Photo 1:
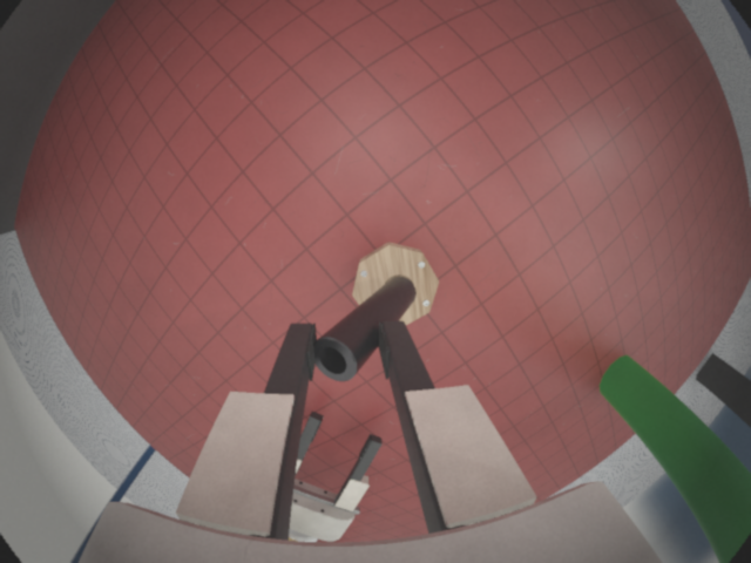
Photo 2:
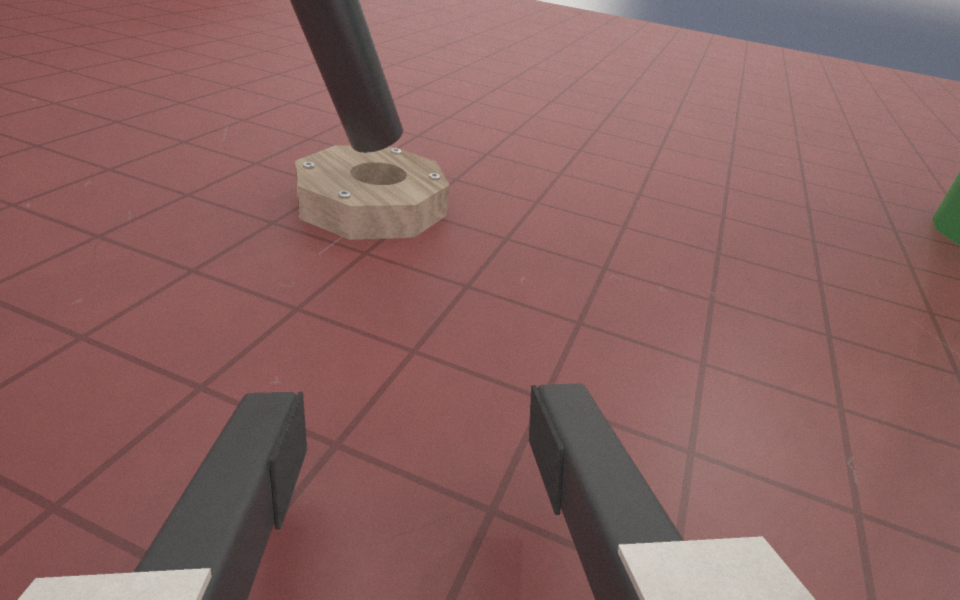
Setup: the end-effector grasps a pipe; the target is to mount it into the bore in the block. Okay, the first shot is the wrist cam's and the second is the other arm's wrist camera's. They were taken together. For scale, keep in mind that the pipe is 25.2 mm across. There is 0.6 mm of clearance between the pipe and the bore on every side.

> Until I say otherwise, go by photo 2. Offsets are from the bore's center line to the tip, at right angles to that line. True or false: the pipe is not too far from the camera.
False
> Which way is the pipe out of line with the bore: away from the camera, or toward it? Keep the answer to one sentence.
It is out of line away from the camera.
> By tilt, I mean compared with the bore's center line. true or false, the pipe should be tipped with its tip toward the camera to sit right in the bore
true
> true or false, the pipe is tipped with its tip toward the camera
false
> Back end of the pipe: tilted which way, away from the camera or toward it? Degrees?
Toward the camera, 10°
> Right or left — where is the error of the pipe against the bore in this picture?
Left
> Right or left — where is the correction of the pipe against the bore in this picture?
Right
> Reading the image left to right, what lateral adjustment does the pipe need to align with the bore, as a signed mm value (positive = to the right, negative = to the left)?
+1 mm
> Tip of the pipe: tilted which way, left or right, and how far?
20° to the right
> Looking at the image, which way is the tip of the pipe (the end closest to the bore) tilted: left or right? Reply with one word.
right
